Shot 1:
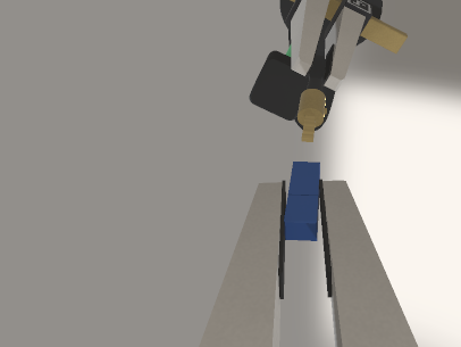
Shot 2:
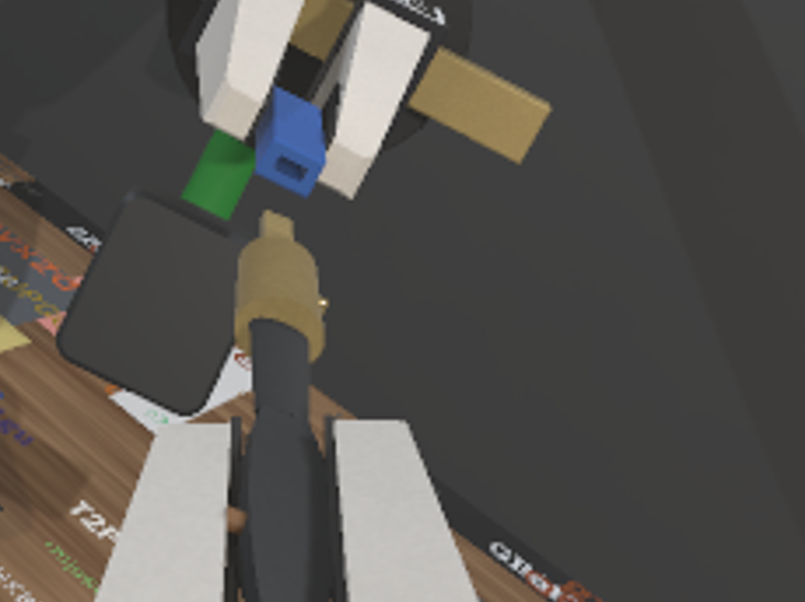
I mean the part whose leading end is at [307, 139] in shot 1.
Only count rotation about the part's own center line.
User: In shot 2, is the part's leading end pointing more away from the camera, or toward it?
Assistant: away

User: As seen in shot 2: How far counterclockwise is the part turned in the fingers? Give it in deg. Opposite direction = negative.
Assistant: -24
